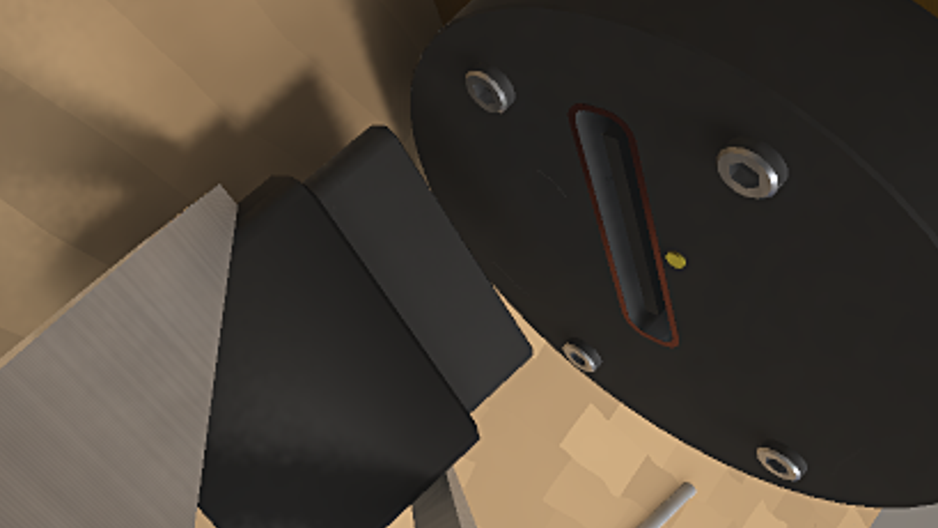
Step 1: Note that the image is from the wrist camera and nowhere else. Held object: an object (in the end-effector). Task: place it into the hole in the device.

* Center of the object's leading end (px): (456, 244)
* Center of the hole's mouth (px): (628, 238)
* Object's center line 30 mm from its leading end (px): (262, 414)
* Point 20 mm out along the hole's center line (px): (504, 372)
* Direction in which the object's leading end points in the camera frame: [0.74, -0.64, 0.19]
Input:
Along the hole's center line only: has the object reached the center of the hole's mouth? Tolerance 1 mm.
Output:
No
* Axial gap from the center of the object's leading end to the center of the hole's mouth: 9.0 mm
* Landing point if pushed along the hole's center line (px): (506, 193)
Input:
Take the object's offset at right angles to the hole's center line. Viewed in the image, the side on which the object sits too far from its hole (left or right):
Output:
Left
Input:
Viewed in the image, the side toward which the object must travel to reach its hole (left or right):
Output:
Right
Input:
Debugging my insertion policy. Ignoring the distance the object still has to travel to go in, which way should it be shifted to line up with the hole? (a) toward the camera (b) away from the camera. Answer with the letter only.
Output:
a
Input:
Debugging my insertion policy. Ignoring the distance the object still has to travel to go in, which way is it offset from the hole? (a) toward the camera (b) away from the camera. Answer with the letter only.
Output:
b
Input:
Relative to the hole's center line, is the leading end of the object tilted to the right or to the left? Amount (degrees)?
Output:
Right, 4.1 degrees
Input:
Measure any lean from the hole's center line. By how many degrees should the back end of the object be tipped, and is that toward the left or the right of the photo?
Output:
4.1°, toward the right.
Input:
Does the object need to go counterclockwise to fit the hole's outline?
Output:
No
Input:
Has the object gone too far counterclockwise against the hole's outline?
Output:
Yes
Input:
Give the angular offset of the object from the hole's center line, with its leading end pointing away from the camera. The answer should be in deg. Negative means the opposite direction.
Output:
-0.6
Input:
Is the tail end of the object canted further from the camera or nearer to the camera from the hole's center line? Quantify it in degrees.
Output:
Further, 0.6 degrees
